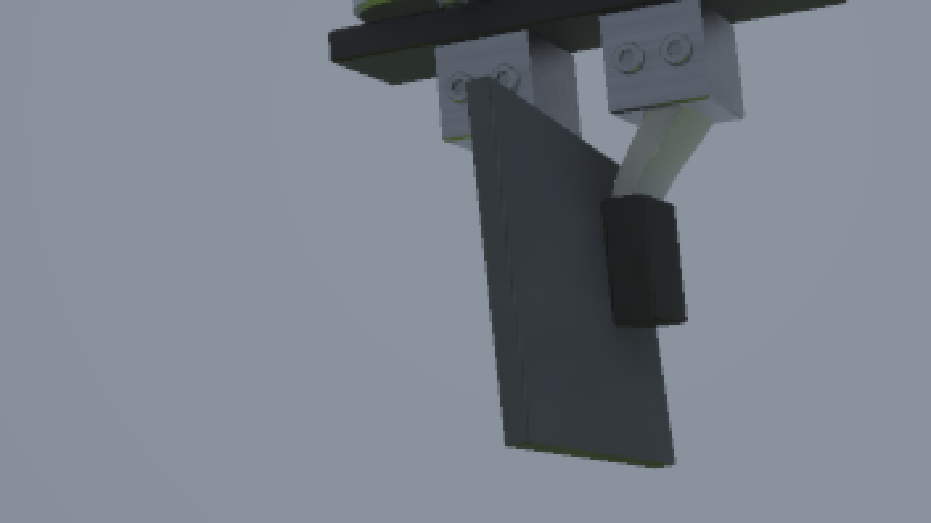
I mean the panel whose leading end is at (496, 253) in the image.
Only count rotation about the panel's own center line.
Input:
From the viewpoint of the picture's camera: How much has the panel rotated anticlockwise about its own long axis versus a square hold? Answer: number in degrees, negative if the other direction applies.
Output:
4

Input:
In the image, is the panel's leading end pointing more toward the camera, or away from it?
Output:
toward

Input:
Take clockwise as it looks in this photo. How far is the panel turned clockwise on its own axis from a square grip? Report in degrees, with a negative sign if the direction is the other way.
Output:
-4

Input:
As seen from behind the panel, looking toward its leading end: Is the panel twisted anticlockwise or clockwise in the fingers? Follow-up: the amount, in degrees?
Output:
clockwise, 4°
